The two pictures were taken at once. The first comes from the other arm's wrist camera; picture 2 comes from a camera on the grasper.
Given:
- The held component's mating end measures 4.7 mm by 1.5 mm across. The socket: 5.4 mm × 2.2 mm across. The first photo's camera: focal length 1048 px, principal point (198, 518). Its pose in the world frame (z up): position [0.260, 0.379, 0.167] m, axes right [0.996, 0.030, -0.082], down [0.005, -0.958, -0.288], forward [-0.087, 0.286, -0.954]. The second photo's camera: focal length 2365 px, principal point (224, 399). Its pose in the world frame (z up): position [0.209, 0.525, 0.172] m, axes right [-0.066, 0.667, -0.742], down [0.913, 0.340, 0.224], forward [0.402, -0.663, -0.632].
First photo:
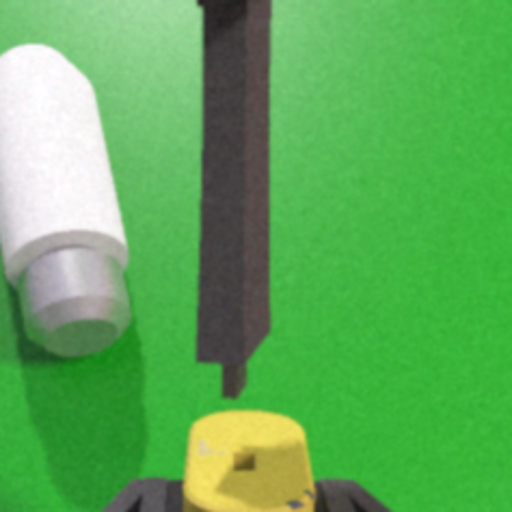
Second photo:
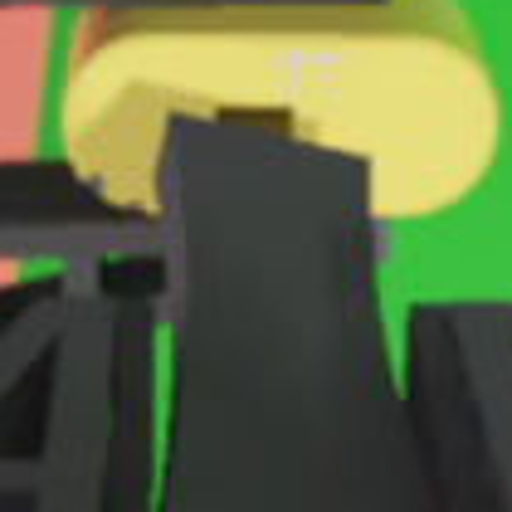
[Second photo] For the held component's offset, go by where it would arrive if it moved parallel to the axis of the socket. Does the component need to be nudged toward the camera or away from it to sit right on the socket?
Away from it

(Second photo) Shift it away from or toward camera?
Away

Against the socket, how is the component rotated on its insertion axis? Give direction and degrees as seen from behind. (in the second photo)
Clockwise 13°

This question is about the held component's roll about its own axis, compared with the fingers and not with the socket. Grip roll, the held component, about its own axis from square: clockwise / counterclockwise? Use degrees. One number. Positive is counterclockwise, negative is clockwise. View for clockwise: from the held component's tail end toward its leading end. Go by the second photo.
-13

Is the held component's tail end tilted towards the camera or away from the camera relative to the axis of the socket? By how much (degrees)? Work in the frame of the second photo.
towards, 1°

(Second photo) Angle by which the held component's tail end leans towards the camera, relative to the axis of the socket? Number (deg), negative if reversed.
+1

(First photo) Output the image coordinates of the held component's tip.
(234, 392)

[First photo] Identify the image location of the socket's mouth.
(243, 460)

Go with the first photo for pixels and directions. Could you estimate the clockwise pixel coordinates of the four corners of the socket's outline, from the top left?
(233, 451), (254, 451), (255, 470), (233, 470)

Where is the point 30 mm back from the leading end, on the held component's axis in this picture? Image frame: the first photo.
(238, 64)

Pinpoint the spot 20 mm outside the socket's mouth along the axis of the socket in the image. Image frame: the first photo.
(249, 263)

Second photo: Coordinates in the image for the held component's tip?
(260, 141)

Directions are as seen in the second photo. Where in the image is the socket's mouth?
(255, 121)

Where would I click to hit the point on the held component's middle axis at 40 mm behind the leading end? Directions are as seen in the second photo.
(283, 412)

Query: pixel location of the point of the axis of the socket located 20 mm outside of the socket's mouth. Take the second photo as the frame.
(264, 232)

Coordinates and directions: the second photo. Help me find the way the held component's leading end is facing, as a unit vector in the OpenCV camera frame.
[-0.02, -0.43, 0.90]

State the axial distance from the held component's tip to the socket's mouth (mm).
7.2 mm

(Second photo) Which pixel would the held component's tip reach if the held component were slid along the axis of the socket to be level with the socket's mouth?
(257, 105)

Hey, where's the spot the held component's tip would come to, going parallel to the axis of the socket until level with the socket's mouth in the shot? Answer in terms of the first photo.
(232, 460)
